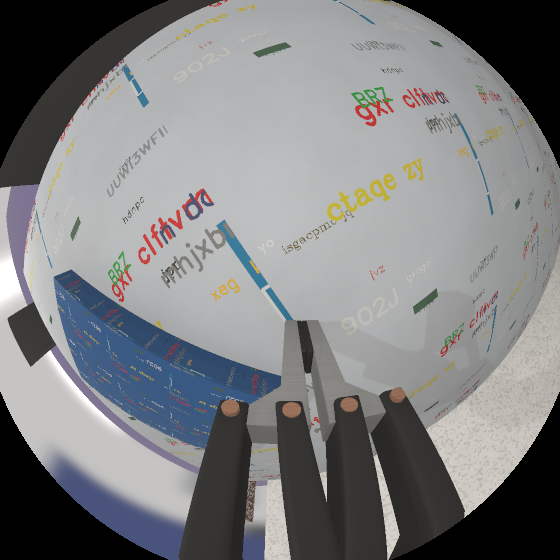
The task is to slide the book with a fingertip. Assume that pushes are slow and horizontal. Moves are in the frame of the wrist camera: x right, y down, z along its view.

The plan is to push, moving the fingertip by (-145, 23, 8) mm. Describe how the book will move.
It slides, and turns counterclockwise by about 20° (seen from above).

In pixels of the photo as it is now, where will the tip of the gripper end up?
(106, 341)

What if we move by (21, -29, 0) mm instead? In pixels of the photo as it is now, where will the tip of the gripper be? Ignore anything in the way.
(344, 272)
